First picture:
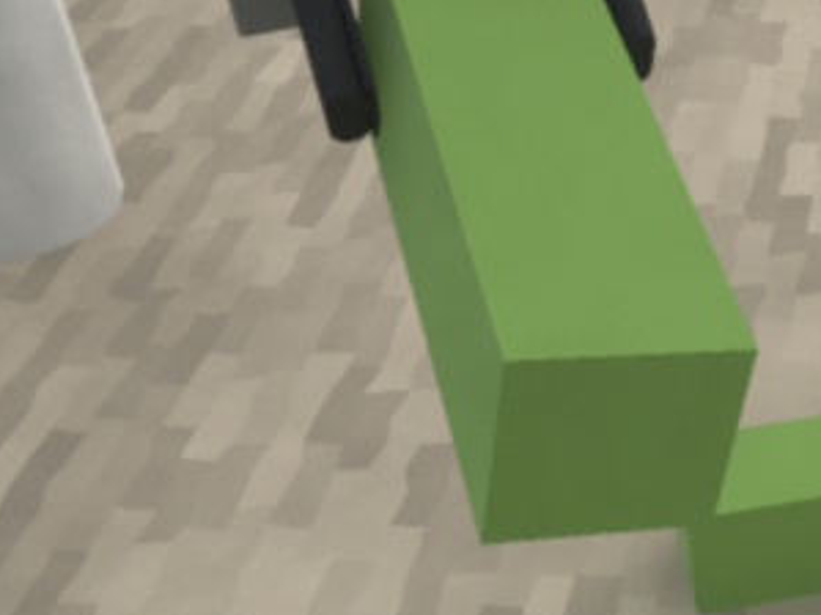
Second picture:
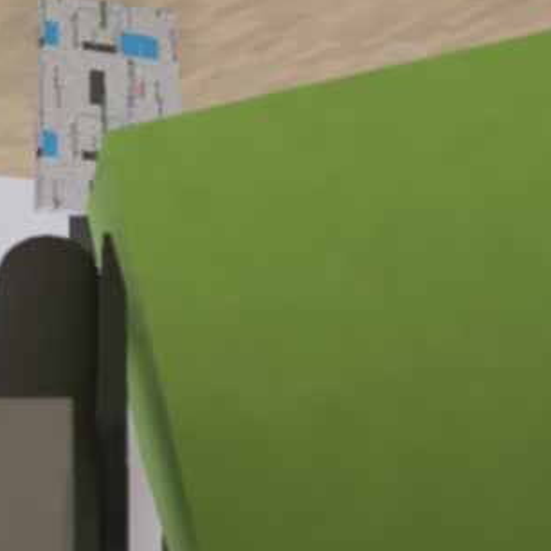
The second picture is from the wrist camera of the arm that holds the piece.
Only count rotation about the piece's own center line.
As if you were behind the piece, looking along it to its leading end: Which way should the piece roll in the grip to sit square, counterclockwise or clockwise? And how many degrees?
clockwise, 12.7 degrees
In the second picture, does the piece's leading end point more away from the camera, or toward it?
away
